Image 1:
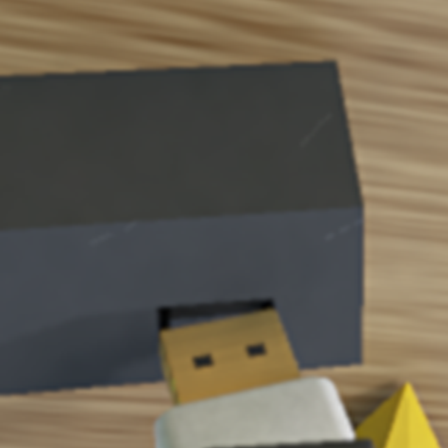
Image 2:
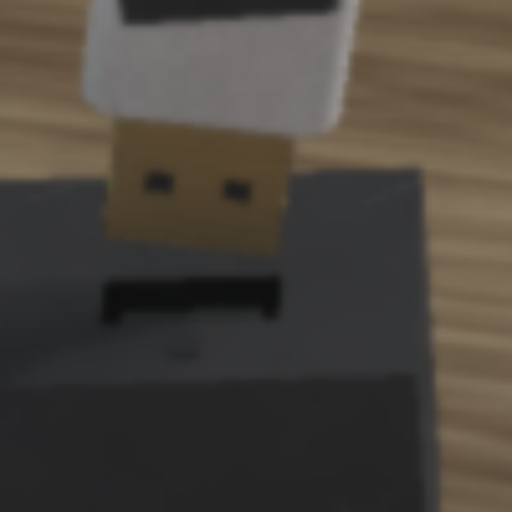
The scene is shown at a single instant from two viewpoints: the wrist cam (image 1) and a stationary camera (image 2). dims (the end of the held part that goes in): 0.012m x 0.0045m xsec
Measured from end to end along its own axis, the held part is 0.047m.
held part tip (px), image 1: [218, 335]
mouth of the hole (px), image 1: [216, 319]
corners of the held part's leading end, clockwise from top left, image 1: [158, 330], [275, 307], [276, 340], [161, 364]
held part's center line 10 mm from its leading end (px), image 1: [240, 402]
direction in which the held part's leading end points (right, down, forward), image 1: [-0.36, -0.53, 0.77]
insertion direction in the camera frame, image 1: [-0.19, -0.54, 0.82]
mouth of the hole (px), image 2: [191, 300]
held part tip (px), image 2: [190, 227]
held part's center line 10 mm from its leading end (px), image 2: [206, 117]
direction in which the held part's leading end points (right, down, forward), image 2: [-0.19, 0.78, 0.59]
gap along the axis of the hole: 5 mm
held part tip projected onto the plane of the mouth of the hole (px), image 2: [195, 281]
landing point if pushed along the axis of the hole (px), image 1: [217, 305]
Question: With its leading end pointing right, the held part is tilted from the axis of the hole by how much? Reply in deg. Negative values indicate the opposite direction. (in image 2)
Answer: -10
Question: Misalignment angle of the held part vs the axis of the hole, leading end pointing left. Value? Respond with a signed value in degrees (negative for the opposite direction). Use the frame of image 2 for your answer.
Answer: +10
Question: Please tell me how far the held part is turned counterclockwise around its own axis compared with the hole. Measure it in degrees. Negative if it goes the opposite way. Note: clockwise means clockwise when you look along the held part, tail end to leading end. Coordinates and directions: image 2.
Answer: 0
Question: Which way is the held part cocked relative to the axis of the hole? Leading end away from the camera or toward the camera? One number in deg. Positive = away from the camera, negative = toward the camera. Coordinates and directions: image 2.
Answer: +2
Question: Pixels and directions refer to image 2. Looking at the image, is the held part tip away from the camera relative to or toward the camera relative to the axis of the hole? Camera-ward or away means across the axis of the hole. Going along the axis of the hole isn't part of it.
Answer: away
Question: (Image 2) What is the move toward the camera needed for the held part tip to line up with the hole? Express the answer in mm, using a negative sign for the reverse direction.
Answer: +2
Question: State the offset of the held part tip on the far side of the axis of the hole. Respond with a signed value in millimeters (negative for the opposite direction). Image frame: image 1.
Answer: -2
